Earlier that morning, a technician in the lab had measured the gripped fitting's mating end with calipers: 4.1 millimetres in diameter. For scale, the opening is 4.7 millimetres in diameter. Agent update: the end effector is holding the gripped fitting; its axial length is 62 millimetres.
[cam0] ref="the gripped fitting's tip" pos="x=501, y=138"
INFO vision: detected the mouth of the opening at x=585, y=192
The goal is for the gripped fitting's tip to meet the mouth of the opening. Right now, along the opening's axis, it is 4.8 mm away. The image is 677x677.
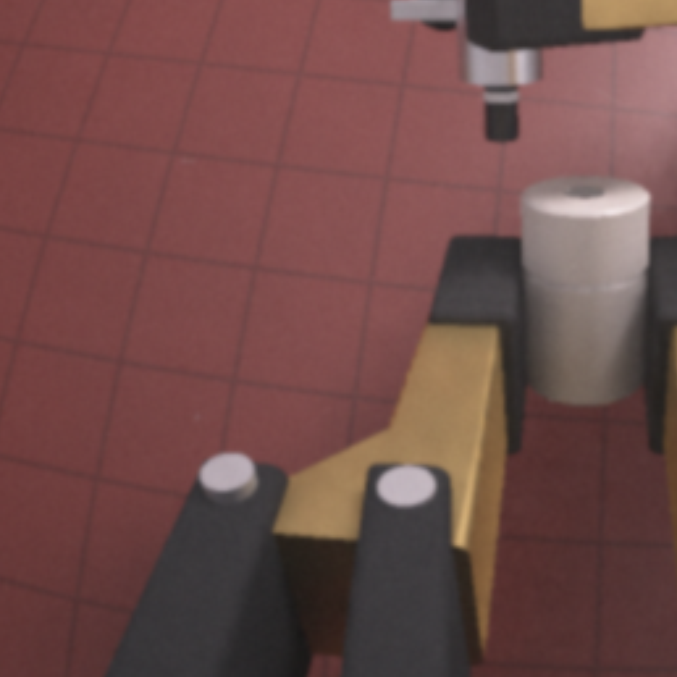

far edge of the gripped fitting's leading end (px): x=502, y=134
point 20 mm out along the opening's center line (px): x=585, y=15
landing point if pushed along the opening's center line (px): x=502, y=177
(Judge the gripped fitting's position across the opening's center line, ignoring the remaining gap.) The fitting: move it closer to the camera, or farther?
Closer
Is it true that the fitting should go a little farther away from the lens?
No
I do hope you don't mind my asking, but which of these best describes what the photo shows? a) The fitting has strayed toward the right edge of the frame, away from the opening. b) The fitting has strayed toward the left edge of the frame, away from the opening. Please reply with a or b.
b
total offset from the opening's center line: 11.4 mm
